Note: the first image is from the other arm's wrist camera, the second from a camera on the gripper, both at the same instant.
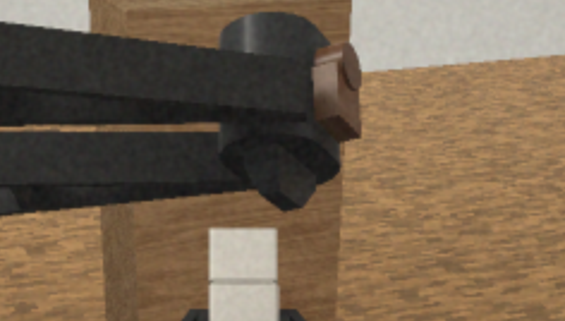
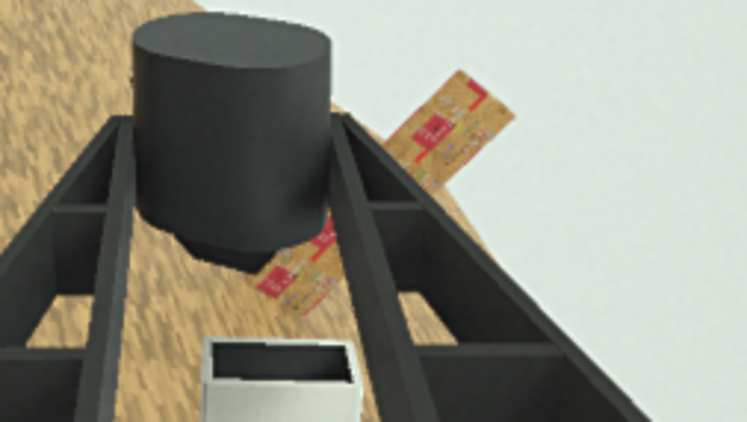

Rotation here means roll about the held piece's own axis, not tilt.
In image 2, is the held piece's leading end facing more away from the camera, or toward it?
away

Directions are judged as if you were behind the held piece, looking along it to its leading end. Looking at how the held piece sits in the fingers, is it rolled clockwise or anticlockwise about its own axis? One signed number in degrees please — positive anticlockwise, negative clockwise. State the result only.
-29

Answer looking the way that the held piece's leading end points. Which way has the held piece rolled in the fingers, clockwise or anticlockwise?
clockwise

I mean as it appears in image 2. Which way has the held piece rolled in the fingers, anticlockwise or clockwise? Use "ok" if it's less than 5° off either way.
clockwise
